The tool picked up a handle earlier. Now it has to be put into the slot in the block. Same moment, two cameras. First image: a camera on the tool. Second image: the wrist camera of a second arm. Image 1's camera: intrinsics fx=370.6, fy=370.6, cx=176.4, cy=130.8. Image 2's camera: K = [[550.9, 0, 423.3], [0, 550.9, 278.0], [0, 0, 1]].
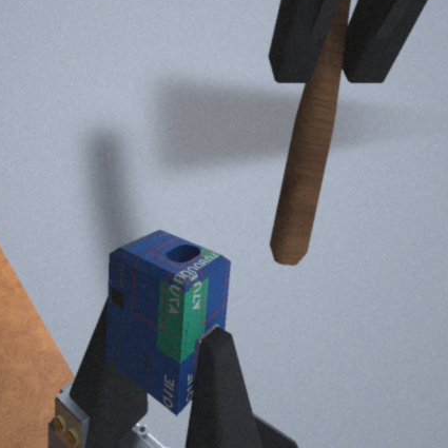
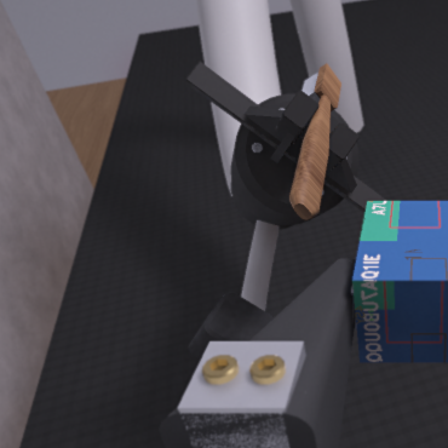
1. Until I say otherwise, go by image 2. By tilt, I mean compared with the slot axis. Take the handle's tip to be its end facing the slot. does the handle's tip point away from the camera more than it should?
yes
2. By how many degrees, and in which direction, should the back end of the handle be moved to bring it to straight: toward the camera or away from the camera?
8°, away from the camera
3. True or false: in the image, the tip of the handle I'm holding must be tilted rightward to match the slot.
False
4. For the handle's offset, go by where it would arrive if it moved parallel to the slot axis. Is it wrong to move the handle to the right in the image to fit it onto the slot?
No
